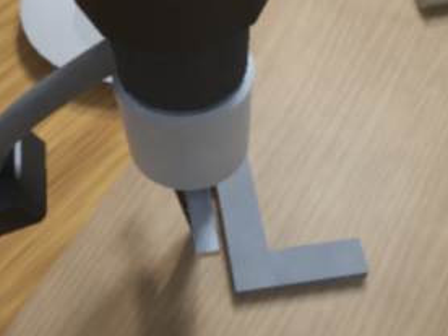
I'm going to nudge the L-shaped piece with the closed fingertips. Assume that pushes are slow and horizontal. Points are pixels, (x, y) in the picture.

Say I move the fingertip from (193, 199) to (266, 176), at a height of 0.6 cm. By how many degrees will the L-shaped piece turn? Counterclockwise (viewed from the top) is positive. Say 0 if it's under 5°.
-31
